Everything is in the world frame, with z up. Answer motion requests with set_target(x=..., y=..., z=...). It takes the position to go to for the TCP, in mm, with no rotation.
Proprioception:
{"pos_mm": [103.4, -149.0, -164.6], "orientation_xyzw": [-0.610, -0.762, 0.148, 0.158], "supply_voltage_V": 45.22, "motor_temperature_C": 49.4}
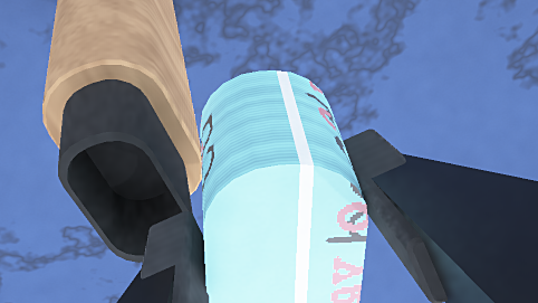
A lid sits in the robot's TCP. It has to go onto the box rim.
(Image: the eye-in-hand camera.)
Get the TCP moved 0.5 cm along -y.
set_target(x=103.4, y=-154.0, z=-164.6)
